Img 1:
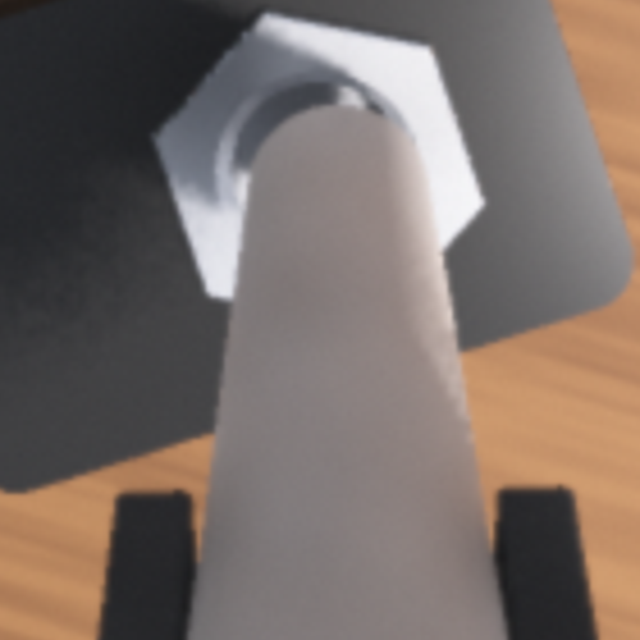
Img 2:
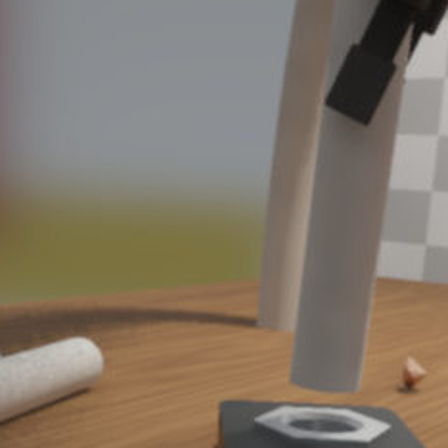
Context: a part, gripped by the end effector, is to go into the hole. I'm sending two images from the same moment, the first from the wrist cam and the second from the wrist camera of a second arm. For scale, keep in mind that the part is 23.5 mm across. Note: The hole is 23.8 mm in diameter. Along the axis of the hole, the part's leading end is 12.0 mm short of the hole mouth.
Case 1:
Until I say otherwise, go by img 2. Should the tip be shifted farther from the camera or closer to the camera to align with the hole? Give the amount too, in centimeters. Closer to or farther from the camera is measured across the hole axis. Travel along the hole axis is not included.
0.3 cm closer
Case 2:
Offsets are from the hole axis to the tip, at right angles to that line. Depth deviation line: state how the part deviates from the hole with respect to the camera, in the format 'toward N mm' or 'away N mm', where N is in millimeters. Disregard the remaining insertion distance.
away 3 mm
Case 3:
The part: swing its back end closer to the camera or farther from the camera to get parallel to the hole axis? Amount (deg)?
0.1° farther
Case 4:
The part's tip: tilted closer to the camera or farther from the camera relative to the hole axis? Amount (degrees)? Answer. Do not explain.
0.1° farther
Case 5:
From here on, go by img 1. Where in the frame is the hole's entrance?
[318, 172]
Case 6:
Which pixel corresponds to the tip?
[338, 193]
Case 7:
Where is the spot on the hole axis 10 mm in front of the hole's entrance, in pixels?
[317, 196]
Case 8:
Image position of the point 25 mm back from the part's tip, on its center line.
[340, 273]
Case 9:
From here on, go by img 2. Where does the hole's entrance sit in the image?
[322, 422]
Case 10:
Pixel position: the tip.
[324, 384]
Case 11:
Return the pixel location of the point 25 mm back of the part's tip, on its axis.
[334, 309]
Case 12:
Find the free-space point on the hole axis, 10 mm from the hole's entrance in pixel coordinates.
[325, 392]
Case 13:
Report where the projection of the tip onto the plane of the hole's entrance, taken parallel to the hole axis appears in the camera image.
[321, 419]
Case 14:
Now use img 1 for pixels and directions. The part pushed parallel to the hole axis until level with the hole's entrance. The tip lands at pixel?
[338, 165]
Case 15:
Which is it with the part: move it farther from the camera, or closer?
Move it farther from the camera, 1 mm.
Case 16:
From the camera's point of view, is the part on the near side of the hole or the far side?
The near side.
